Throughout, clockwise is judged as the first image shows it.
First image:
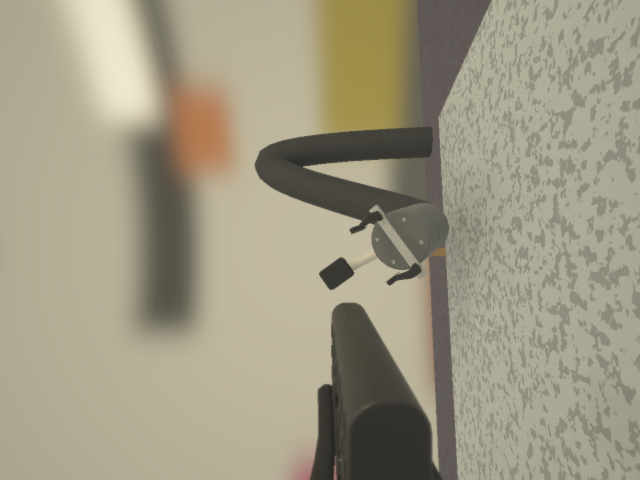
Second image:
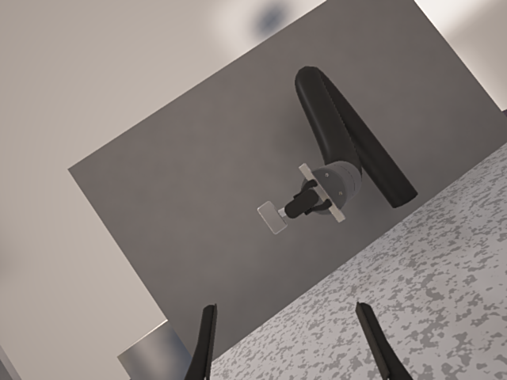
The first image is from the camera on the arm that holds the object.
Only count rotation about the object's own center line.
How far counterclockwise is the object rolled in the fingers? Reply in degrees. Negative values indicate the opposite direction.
-0.3

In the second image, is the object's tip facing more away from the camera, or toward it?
Toward
